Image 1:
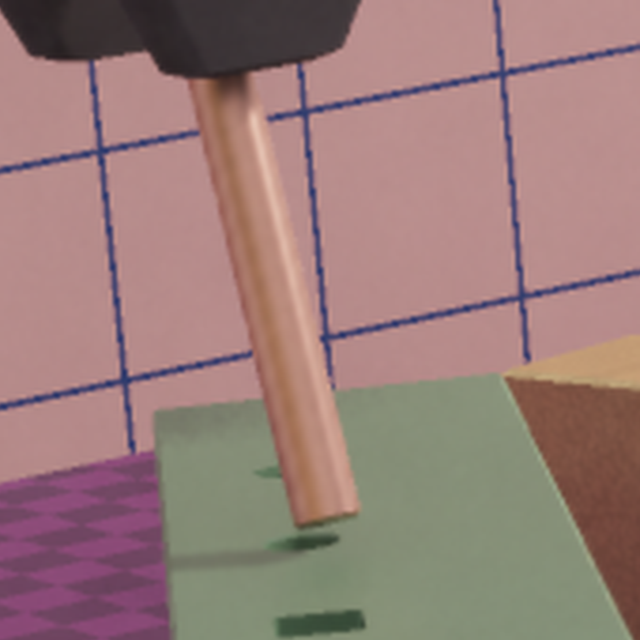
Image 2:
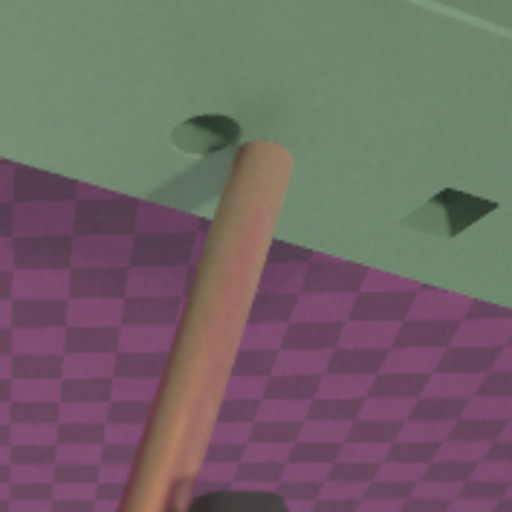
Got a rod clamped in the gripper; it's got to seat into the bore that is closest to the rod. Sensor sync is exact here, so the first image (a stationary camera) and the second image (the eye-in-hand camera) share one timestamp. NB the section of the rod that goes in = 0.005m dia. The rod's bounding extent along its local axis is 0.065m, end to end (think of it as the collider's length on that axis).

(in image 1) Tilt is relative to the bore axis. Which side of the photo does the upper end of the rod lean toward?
The left.
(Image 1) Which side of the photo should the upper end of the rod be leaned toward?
The right.
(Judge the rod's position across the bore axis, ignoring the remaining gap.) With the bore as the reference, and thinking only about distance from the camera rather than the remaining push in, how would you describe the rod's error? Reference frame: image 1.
Closer to the camera than the target
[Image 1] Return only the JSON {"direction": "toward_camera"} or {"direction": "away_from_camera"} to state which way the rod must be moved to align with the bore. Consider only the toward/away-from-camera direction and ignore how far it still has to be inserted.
{"direction": "away_from_camera"}
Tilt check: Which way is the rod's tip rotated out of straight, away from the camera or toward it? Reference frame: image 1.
The tip is rotated 17° toward the camera.
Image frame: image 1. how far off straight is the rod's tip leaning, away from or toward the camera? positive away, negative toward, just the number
-17°
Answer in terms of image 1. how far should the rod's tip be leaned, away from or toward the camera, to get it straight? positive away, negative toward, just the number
+17°
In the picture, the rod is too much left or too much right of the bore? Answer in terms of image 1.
Too much right
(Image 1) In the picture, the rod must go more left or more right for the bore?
More left
